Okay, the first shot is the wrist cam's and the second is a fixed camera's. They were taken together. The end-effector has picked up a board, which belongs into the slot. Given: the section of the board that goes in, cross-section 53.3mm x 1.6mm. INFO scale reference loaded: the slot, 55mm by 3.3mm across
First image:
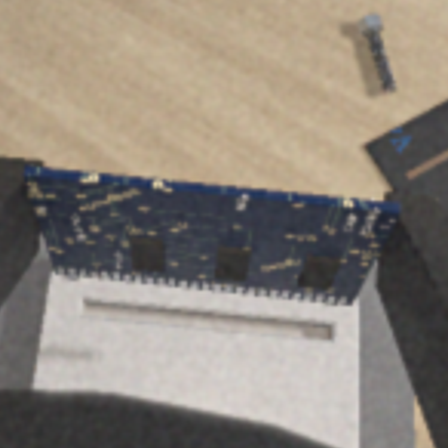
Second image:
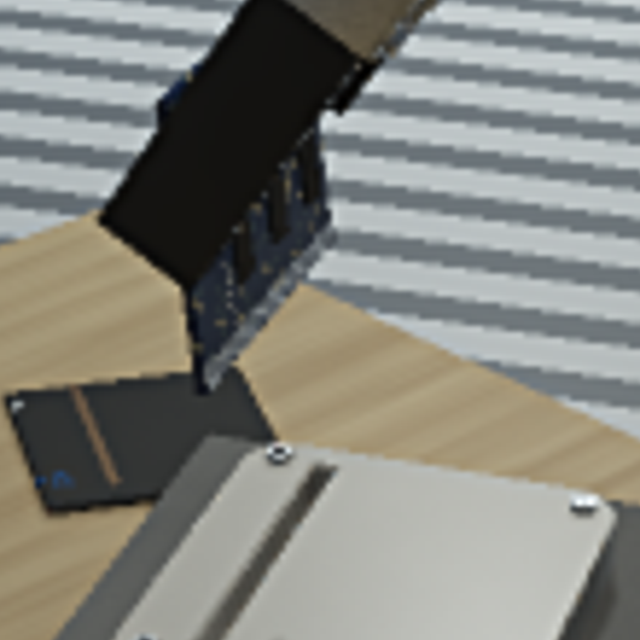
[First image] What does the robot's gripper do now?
Swing the board's top 7.2° down in the image, pivoting on its lower end. Move the board 0.6 mm up in the image. Then push it straight in.
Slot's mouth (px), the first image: x=205, y=319
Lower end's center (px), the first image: x=202, y=286
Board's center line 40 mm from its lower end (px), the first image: x=209, y=193
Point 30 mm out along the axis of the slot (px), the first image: x=205, y=292
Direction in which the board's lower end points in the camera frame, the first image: [0.01, 0.57, 0.82]
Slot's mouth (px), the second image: x=266, y=552
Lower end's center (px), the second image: x=269, y=316
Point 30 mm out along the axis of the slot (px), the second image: x=265, y=372
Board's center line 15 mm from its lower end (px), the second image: x=256, y=217
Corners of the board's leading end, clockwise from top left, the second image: x=322, y=245, x=332, y=245, x=209, y=394, x=198, y=394
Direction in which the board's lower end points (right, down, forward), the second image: [0.10, 0.90, 0.42]
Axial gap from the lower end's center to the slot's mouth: 39.2 mm
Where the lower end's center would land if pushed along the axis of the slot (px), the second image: x=270, y=554
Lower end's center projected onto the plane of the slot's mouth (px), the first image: x=203, y=322
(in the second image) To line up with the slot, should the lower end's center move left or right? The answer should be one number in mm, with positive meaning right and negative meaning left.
-0.5
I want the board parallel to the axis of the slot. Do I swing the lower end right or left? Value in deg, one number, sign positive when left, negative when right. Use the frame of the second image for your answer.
6.6
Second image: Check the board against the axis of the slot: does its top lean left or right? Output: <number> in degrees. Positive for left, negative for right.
6.6
